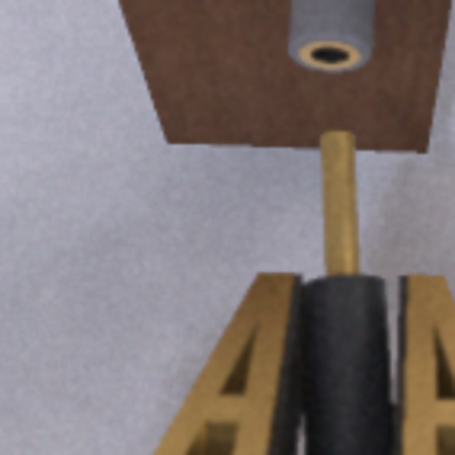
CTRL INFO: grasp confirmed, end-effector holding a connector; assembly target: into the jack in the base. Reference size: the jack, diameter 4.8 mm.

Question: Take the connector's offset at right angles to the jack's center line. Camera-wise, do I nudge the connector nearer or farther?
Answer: nearer
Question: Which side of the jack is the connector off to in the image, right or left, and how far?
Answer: Right, 1.4 mm
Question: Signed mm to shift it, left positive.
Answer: 1.4 mm
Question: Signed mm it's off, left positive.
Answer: -1.4 mm
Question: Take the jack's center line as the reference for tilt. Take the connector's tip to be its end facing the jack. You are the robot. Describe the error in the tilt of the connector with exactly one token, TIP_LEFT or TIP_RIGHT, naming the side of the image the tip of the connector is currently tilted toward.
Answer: TIP_LEFT
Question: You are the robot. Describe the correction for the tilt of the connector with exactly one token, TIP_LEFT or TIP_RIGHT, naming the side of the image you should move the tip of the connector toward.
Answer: TIP_RIGHT
